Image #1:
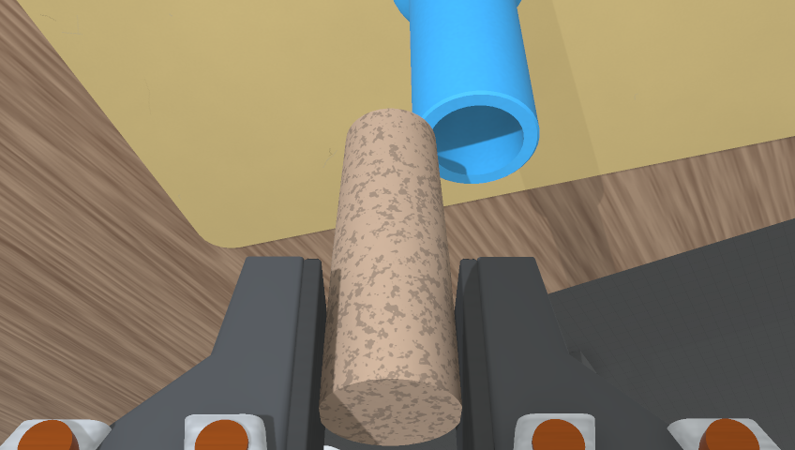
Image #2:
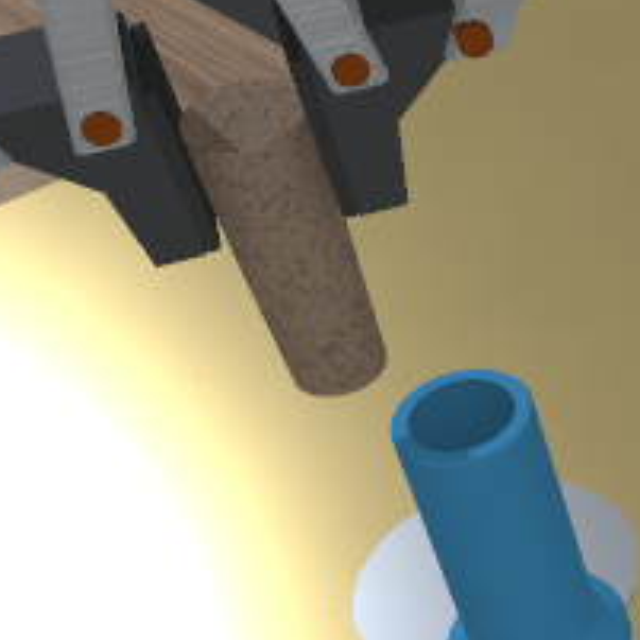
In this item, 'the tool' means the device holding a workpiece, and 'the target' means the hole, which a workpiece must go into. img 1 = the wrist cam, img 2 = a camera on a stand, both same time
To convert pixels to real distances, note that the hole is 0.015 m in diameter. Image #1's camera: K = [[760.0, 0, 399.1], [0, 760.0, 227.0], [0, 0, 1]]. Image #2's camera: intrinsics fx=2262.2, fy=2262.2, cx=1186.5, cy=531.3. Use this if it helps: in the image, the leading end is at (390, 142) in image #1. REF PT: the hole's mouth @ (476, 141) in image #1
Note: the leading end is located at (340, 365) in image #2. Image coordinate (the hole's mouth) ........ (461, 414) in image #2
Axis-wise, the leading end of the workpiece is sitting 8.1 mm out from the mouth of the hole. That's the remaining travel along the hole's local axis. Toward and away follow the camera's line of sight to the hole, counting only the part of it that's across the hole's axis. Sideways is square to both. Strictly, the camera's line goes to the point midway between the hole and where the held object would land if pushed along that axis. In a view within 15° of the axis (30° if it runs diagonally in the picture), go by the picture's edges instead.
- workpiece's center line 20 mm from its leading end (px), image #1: (390, 252)
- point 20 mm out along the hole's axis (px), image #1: (486, 239)
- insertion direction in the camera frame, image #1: [-0.01, -0.76, 0.65]
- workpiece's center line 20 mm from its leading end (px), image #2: (296, 253)
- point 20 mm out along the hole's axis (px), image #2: (424, 306)
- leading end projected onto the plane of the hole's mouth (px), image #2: (356, 408)
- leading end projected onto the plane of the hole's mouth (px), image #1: (390, 105)
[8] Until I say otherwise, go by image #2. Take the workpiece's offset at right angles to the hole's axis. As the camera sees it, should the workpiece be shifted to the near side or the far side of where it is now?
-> the near side
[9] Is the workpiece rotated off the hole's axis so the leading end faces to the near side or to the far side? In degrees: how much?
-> 0 degrees
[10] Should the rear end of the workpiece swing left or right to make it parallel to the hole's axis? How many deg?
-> 0 degrees
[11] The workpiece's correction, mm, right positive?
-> 13.0 mm
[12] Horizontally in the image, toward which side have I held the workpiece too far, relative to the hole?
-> The left.
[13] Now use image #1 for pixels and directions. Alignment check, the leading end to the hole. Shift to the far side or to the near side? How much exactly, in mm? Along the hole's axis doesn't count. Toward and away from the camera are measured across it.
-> 8.5 mm to the far side
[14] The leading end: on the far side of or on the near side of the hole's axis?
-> near side
